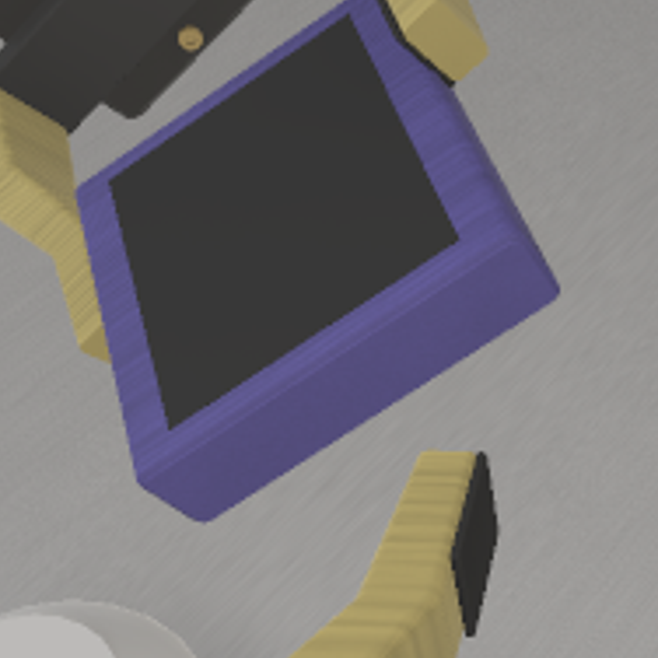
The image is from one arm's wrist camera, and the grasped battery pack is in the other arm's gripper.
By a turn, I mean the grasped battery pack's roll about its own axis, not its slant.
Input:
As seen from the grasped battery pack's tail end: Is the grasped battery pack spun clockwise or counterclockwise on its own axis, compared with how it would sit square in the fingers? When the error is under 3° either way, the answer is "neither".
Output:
counterclockwise
